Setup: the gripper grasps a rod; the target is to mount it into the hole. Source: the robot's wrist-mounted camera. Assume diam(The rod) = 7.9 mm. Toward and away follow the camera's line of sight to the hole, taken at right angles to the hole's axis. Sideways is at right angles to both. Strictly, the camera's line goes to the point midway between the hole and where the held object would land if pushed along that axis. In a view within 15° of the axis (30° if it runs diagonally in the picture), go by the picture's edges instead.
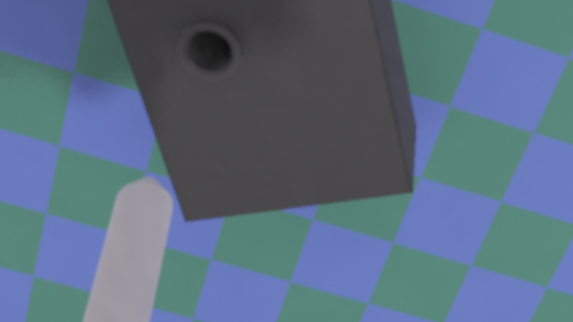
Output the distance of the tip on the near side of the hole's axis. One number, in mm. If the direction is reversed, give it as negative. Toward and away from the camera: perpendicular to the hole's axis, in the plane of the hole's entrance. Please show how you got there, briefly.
Tip at (150, 181), hole at (208, 52)
Gap along the axis ≈ 43.9 mm
Pushed straight in, it lands at (208, 49)
Its miss has a component of 3.0 px to the near side
Scale that way ≈ 4.79 px/mm
Offset = 3.0 / 4.79 = 0.6 mm
Answer: +0.6

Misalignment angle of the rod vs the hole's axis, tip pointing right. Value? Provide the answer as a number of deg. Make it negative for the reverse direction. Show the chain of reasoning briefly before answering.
Tip at (150, 181)
20 mm back along its center line: (127, 278)
If it were straight, that would be at (112, 266)
The difference has a component of 18.2 px right
At about 7.84 px/mm, that's 18.2 / 7.84 = 2.3 mm
Its rear end leans asin(2.3 / 20) = 7° that way, so its tip points left
Answer: -7

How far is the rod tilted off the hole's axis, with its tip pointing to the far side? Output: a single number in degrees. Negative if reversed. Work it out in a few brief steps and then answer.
Tip at (150, 181)
20 mm back along its center line: (127, 278)
If it were straight, that would be at (112, 266)
The difference has a component of 7.5 px to the far side
At about 5.86 px/mm, that's 7.5 / 5.86 = 1.3 mm
Its rear end leans asin(1.3 / 20) = 4° that way, so its tip points to the near side
Answer: -4
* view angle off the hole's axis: 29 degrees
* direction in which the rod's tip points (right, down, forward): [-0.06, -0.61, 0.79]
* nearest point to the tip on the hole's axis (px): (150, 185)
